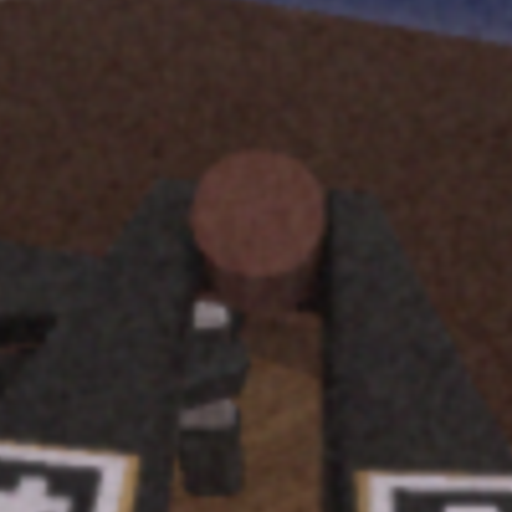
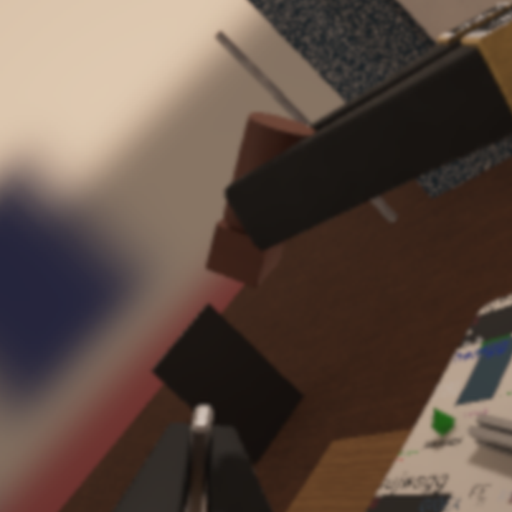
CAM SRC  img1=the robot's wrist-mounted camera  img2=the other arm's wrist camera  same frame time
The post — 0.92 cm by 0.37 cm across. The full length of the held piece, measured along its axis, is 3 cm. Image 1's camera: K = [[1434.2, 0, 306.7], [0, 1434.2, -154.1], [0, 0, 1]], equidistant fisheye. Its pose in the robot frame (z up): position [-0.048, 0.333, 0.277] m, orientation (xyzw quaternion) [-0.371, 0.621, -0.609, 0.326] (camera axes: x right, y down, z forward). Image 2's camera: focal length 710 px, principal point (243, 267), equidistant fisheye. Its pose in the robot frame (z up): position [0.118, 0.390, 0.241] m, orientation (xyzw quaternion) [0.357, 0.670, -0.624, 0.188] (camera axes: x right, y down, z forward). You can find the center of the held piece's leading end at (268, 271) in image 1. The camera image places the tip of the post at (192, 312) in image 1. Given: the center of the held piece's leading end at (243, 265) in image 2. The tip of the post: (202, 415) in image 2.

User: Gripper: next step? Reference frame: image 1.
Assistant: Swing the held piece's back end 3° right and 9° to the far side, pivoting on its leading end. Turn it 15° counterclockwise, as seen from its back end. Move the held piece 9.8 mm left and 5.5 mm to the far side. Then guide it straight on.
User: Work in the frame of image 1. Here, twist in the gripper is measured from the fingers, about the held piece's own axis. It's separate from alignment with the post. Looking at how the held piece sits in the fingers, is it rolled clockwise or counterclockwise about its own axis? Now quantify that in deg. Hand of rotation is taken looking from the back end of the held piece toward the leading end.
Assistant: Clockwise, 9°
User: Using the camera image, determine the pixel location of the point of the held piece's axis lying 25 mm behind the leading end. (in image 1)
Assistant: (259, 223)
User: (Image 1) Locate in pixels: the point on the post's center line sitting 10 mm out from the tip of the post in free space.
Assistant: (189, 287)
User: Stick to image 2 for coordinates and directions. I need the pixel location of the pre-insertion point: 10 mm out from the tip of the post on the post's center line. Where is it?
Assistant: (205, 372)
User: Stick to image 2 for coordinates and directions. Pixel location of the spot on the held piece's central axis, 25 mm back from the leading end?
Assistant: (275, 146)
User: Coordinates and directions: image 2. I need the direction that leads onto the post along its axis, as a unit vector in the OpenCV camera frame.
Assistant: [-0.08, 0.93, 0.35]
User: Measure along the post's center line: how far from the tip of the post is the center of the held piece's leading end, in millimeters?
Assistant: 29.5 mm
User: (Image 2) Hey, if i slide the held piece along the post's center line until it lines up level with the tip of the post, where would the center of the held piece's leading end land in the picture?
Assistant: (231, 393)
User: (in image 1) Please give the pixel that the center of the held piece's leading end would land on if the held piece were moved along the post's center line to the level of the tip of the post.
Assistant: (266, 347)
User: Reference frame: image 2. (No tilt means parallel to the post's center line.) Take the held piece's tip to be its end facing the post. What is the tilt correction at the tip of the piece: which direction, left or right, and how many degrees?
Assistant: Right, 9°
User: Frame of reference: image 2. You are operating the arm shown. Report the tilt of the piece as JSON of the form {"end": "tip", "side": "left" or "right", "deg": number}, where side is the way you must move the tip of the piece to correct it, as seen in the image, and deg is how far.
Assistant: {"end": "tip", "side": "right", "deg": 9}
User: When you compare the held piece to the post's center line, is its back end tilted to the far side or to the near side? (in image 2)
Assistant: Near side
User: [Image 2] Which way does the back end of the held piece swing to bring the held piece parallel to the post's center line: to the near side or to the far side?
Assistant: Far side
